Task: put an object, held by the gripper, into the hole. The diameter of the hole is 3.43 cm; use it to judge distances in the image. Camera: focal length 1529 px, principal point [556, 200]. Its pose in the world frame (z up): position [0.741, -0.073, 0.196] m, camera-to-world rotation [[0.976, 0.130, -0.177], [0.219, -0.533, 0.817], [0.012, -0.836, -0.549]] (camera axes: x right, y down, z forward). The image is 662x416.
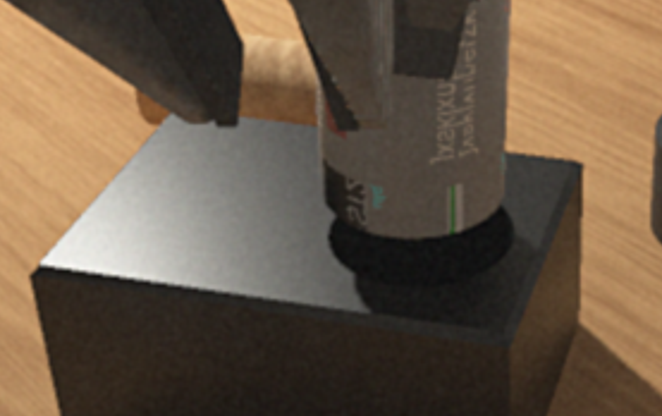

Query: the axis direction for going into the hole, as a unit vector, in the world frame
[0.00, 0.00, -1.00]
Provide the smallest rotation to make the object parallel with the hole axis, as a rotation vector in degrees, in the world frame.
[1, -2, 0]
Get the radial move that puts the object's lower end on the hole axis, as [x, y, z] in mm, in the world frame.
[1.1, 0.5, 0.0]
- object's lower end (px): [412, 187]
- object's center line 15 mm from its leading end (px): [412, 115]
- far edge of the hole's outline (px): [419, 182]
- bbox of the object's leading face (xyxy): [320, 140, 503, 239]
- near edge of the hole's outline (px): [424, 287]
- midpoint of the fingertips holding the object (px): [408, 7]
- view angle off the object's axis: 57 deg
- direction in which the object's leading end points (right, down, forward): [-0.05, 0.84, 0.54]
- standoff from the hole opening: 0.99 cm
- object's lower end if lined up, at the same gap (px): [419, 186]
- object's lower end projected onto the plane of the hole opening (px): [414, 232]
